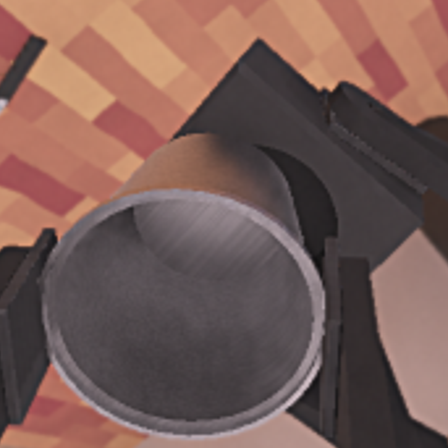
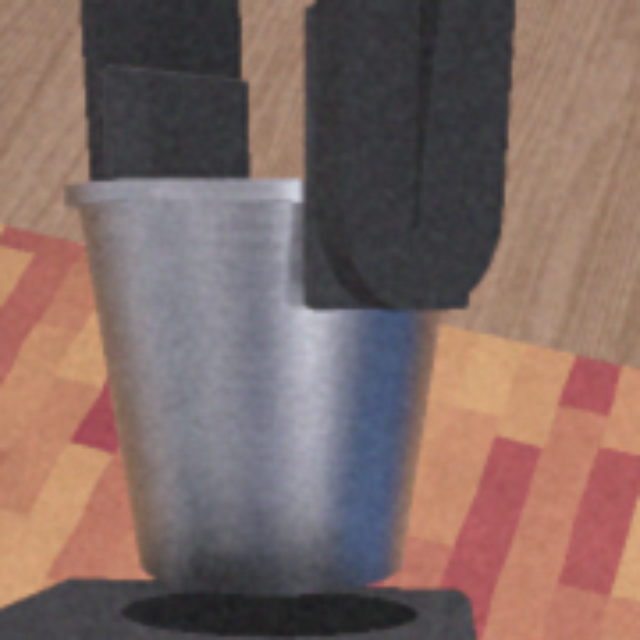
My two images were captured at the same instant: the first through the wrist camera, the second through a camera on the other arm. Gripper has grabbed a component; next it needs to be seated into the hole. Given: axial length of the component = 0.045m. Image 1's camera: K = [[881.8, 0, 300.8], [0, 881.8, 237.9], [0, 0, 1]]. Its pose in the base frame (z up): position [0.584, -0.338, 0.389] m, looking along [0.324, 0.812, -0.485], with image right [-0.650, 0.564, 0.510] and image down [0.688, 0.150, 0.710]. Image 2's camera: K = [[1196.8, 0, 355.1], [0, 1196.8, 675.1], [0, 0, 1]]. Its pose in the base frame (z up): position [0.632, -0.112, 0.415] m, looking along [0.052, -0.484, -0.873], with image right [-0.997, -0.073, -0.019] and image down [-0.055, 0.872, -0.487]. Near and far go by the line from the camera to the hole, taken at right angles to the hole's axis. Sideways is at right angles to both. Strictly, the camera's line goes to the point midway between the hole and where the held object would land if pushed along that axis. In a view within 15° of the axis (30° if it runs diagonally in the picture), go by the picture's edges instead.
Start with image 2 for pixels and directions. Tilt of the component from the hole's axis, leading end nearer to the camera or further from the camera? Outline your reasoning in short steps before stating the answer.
If it were straight, the component would be seen about 83° from end-on
It's seen about 77° from end-on
Its tail end leans 83 - 77 = 6° nearer to the camera, so its leading end points further from the camera
So: further

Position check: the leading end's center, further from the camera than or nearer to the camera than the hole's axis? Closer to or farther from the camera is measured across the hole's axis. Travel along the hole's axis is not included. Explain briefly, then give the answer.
Image 2: leading end at (272, 561), hole at (270, 610)
Image 1: leading end at (211, 210), hole at (252, 227)
Let g be the gap along the axis, d the offset away from image 2's camera, and s the offset to the right in image 2
s ≈ 0.2 mm
In image 2 it looks 6.4 mm out along the axis: 0.99 g + 0.16 d = 6.4
In image 1 it looks -9.3 mm across the axis (right is positive): -0.98 d + 0.19 s = -9.3
Solving: g = 4.9 mm, d = 9.5 mm
So: further

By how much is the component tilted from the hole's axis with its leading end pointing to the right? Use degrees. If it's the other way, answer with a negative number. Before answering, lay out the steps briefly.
Leading end at (272, 561)
30 mm back along its center line: (270, 321)
If it were straight, that would be at (273, 322)
The difference has a component of 3.1 px to the left
At about 8.1 px/mm, that's 3.1 / 8.1 = 0.4 mm
Its tail end leans asin(0.4 / 30) = 1° that way, so its leading end points to the right
So: 1
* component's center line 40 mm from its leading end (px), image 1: (186, 309)
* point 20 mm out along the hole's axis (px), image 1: (237, 264)
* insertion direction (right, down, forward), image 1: [0.10, -0.37, 0.92]
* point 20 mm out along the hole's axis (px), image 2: (271, 445)
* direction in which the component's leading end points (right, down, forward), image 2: [-0.02, 0.95, 0.32]
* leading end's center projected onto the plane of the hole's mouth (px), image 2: (271, 598)
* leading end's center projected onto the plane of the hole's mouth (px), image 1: (215, 202)

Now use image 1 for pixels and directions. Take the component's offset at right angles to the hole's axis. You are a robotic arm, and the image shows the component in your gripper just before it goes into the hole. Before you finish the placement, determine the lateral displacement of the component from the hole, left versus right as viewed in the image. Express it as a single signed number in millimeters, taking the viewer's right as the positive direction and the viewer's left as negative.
-9.4 mm

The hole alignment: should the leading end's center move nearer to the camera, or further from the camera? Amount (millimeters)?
further, 1.4 mm

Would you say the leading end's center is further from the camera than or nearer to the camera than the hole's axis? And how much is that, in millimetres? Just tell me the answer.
nearer, 1.4 mm
